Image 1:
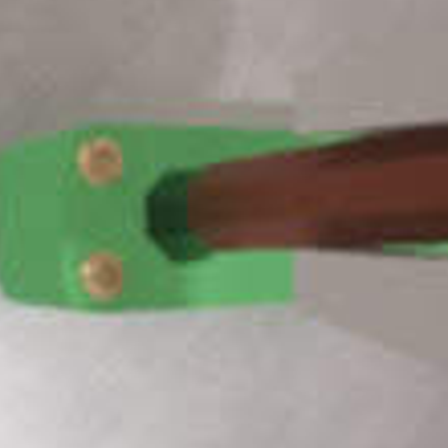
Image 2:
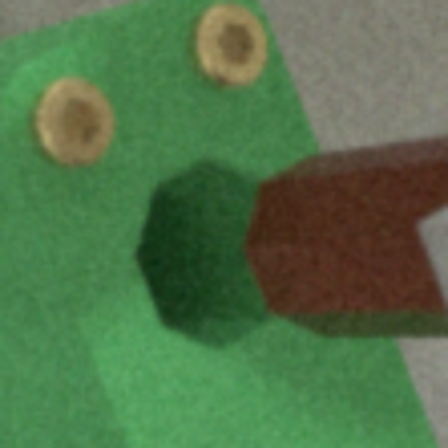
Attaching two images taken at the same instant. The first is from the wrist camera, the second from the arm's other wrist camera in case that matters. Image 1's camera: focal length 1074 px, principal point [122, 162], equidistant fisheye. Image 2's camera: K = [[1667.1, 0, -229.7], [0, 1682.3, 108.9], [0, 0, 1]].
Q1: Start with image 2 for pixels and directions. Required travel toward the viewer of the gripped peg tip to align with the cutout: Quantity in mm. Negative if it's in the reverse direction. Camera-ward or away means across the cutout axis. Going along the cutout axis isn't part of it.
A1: +0.5

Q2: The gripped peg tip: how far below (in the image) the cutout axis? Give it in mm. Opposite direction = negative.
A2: -0.3

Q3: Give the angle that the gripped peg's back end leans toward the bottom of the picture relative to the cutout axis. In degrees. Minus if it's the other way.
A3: -1
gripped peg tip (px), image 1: [225, 207]
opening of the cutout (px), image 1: [188, 214]
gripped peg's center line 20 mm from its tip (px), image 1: [307, 199]
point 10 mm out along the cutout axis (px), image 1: [223, 212]
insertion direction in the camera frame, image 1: [-0.42, 0.08, 0.90]
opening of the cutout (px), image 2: [217, 254]
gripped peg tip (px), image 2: [316, 245]
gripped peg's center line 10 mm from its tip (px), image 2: [417, 238]
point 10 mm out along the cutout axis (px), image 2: [302, 250]
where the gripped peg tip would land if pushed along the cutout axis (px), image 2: [222, 250]
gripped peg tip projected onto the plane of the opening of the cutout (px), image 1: [188, 210]
